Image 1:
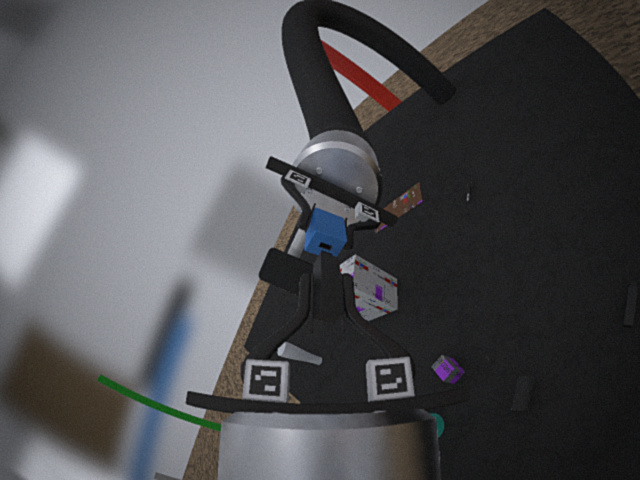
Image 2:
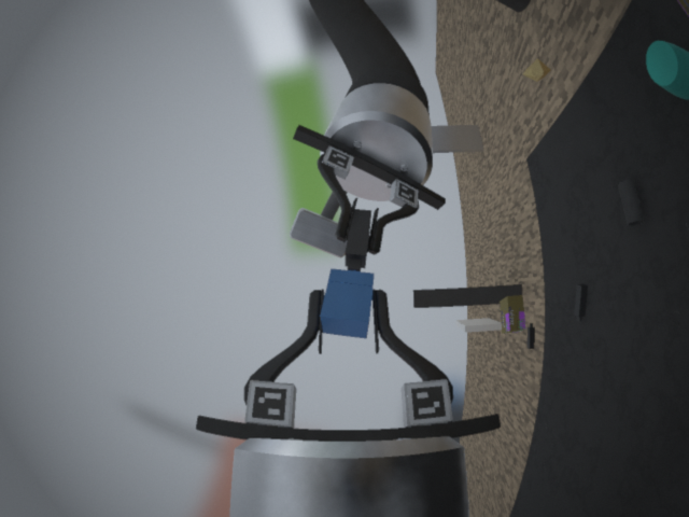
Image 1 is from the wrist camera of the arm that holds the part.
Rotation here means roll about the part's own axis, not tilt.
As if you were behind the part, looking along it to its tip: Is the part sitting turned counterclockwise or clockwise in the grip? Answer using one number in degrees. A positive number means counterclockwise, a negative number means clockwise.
-25
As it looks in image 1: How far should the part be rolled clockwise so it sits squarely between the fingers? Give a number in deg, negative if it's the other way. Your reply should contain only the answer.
-25
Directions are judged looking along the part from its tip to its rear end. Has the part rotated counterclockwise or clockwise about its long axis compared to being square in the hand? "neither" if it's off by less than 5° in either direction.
counterclockwise
